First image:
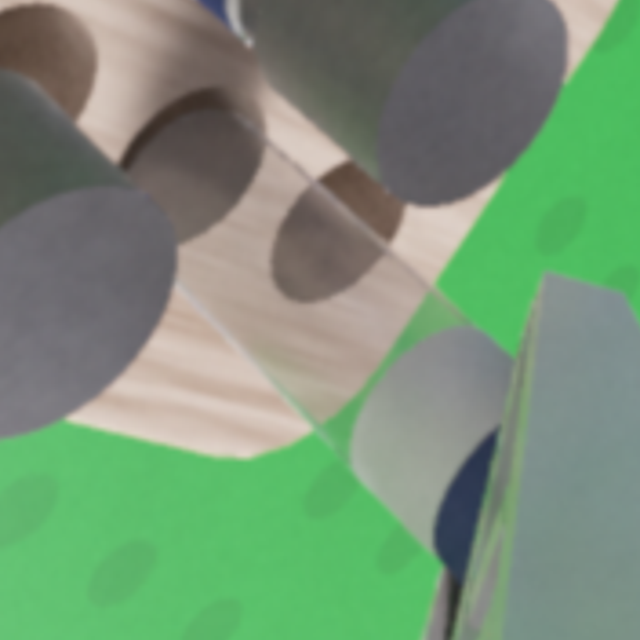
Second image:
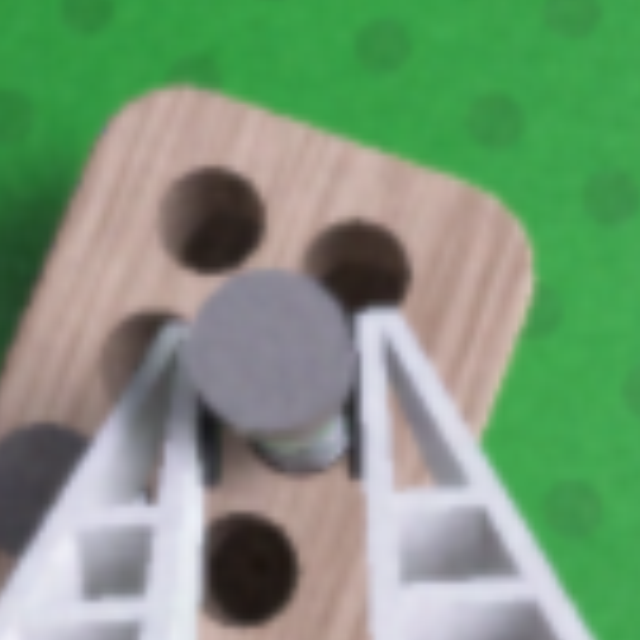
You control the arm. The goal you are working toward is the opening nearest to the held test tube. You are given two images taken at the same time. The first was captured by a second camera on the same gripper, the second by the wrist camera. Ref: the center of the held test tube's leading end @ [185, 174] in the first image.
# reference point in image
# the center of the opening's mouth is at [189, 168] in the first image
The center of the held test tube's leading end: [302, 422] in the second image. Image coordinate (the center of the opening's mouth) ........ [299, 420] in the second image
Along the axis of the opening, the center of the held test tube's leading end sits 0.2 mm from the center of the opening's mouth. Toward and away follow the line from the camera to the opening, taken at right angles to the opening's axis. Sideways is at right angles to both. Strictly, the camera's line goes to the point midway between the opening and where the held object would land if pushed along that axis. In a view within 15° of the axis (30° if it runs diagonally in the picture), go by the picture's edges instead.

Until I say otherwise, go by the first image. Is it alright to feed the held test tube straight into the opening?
Yes. It's lined up and straight, so slide it straight in.
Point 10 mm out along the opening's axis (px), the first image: [278, 253]
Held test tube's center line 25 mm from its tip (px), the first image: [425, 405]
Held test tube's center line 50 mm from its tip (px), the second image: [269, 350]
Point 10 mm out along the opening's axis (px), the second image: [294, 408]
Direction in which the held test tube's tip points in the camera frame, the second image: [0.07, 0.18, 0.98]
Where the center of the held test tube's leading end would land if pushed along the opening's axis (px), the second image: [302, 422]
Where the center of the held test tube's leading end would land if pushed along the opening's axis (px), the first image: [184, 173]
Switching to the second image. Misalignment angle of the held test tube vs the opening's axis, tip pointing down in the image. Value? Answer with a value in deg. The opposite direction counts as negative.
0.0
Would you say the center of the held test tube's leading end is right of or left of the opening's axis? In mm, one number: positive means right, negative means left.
0.3
